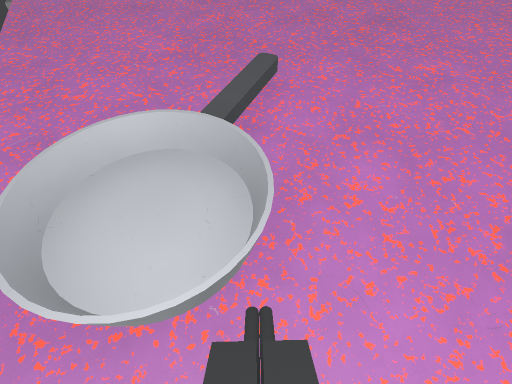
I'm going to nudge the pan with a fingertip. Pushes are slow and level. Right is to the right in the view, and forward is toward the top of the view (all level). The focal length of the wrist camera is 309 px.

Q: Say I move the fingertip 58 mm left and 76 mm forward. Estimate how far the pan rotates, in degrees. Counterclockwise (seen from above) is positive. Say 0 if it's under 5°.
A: 0

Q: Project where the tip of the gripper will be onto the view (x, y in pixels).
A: (169, 205)
